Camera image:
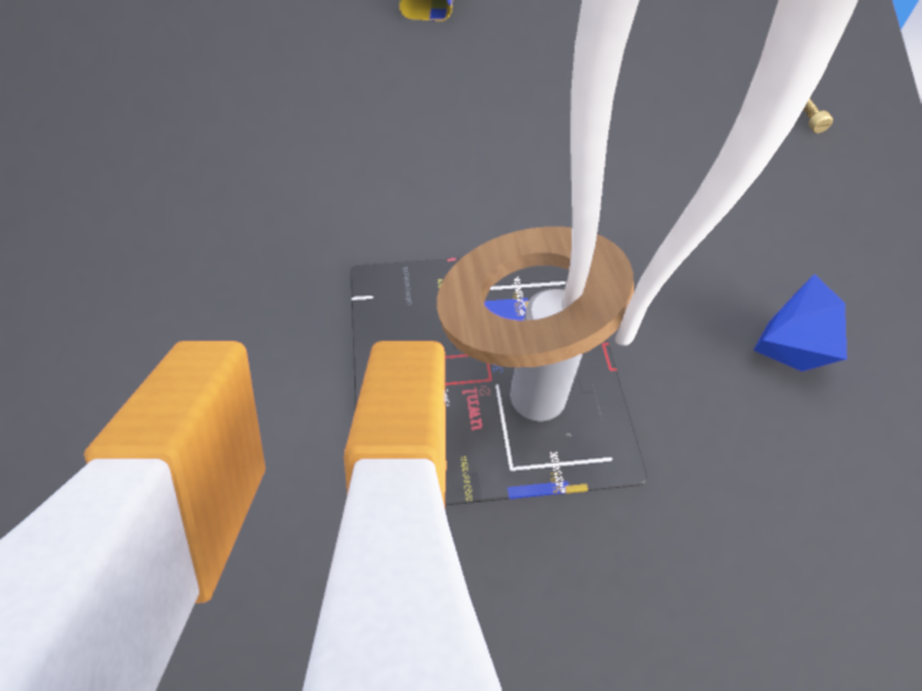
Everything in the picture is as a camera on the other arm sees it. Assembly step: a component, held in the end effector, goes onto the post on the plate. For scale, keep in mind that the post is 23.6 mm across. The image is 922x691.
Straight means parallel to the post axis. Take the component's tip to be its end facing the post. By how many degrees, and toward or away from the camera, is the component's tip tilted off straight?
9 degrees, toward the camera.

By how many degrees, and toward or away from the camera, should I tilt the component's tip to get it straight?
9 degrees, away from the camera.

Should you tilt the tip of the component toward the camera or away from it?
away

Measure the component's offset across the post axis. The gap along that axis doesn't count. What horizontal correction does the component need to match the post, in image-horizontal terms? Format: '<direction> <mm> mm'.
right 9.4 mm

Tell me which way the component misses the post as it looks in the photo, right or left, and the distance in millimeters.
Left, 9.4 millimeters

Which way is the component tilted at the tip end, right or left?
Right

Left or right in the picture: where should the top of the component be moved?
Right

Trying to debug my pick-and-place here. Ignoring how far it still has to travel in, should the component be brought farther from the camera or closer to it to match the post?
Farther

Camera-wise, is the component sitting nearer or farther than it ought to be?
nearer
